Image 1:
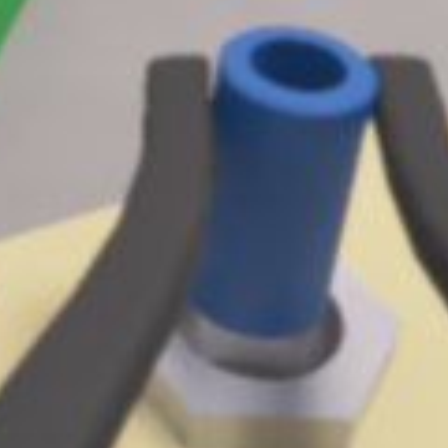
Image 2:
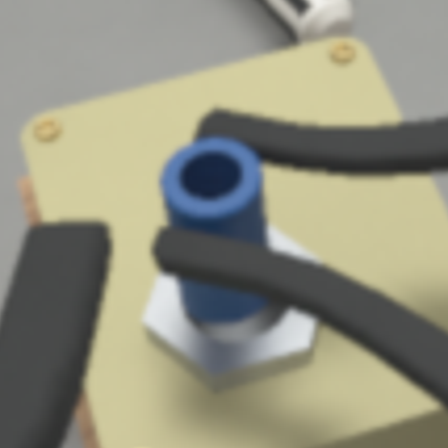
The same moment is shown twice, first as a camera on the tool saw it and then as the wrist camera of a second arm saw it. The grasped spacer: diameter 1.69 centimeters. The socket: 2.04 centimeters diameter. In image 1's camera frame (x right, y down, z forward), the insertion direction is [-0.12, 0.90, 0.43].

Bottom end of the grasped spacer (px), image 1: (255, 285)
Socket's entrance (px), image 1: (257, 313)
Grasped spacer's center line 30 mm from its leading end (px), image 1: (297, 66)
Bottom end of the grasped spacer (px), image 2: (225, 285)
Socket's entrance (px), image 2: (237, 293)
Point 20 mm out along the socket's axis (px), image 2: (227, 224)
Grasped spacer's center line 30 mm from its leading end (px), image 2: (211, 176)
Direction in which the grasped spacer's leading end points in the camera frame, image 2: [0.03, 0.70, 0.71]
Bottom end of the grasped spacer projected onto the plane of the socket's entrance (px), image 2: (226, 293)
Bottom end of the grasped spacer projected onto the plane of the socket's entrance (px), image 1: (252, 302)
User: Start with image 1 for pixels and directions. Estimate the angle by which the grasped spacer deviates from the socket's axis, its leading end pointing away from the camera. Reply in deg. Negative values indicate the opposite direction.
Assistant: 0
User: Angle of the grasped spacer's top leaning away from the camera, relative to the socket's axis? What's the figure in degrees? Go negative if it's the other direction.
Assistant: 0
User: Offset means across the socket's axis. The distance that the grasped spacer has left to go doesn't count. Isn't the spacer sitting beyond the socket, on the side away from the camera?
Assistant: Yes
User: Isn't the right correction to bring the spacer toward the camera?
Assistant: Yes
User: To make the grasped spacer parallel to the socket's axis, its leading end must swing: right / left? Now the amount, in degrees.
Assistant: 0°
